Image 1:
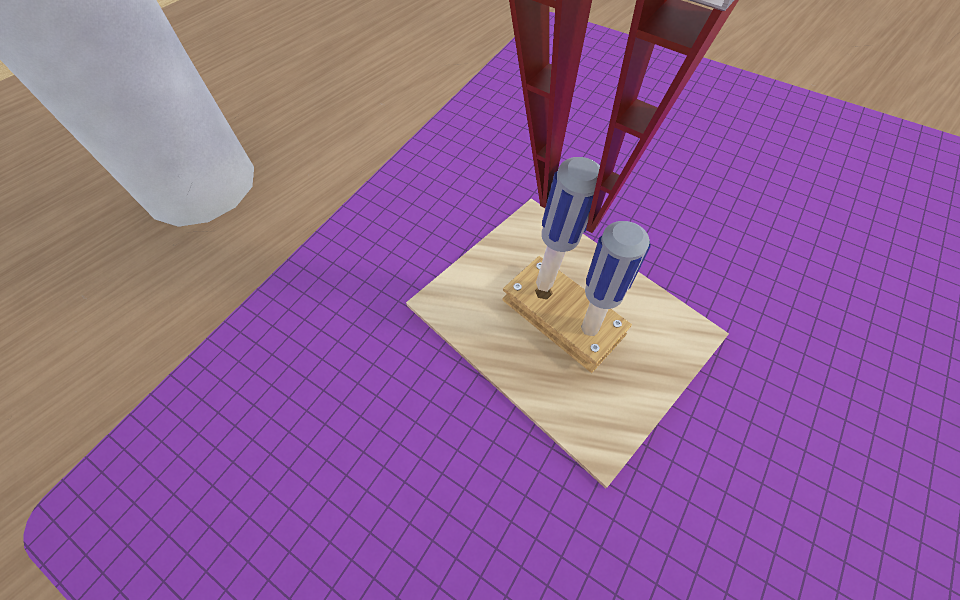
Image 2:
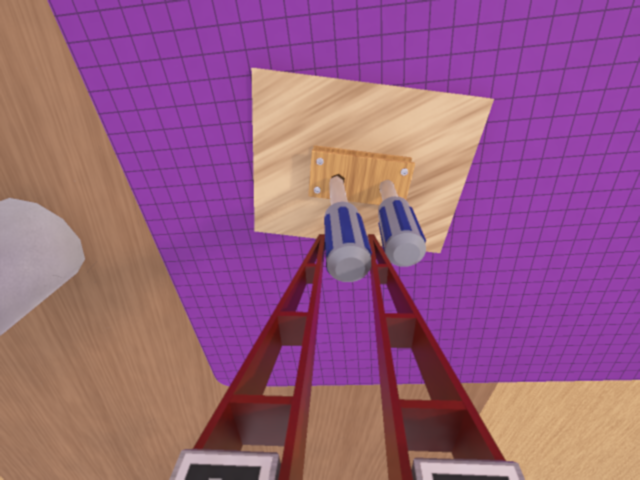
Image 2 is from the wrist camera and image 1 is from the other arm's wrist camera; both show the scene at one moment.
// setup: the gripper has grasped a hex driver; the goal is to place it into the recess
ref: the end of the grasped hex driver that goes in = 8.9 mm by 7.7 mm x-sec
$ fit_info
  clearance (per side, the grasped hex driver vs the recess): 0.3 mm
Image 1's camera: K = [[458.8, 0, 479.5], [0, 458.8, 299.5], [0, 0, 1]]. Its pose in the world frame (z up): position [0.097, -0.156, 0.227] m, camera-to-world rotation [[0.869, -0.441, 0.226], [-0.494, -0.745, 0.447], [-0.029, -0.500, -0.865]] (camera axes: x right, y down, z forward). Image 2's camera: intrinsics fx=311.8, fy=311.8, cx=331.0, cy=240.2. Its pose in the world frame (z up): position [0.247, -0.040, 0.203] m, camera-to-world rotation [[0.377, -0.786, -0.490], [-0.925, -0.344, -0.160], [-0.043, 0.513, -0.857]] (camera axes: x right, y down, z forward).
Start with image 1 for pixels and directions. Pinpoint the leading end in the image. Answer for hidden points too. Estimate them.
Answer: (544, 284)
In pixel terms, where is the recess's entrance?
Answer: (543, 292)
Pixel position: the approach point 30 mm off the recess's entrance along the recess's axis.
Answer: (549, 259)
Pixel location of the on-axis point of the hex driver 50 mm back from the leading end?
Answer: (562, 229)
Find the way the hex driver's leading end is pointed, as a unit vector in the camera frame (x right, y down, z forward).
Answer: [-0.03, 0.44, 0.90]
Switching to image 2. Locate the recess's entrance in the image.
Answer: (337, 180)
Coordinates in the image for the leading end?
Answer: (335, 182)
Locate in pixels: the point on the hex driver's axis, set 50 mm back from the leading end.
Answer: (342, 222)
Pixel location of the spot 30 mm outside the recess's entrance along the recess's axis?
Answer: (336, 200)
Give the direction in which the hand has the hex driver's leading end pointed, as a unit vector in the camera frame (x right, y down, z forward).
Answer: [-0.05, -0.53, 0.85]
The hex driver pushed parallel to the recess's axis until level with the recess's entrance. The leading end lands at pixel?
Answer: (336, 179)
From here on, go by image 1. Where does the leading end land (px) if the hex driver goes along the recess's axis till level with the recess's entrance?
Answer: (543, 290)
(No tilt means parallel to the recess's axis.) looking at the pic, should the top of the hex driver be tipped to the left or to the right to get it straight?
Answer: left
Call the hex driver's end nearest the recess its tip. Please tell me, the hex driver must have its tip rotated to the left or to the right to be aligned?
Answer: To the right.
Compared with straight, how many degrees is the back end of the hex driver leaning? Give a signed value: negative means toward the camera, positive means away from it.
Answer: -3.1°
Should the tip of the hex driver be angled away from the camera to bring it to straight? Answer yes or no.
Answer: no
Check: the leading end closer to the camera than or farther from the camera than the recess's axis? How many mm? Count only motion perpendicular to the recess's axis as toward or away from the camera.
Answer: farther, 1.1 mm
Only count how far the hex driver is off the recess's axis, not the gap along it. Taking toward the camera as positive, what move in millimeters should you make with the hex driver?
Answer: 1.1 mm
